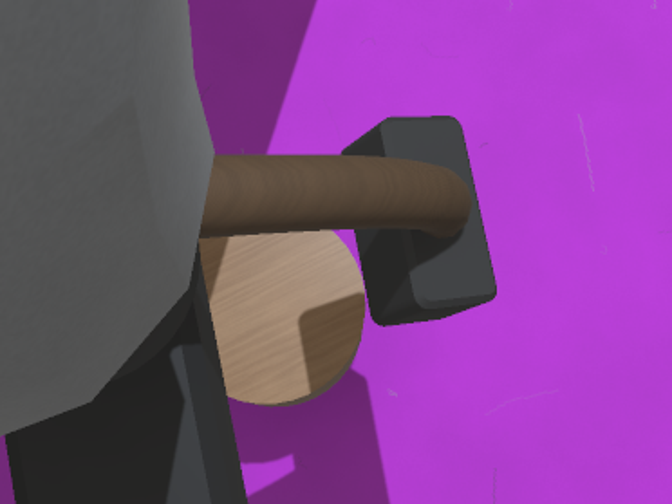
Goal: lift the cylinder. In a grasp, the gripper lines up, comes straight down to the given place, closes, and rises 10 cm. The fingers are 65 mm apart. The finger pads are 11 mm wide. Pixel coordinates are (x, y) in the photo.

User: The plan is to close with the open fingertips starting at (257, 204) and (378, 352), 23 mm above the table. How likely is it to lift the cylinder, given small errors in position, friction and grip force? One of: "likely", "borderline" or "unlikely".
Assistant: borderline
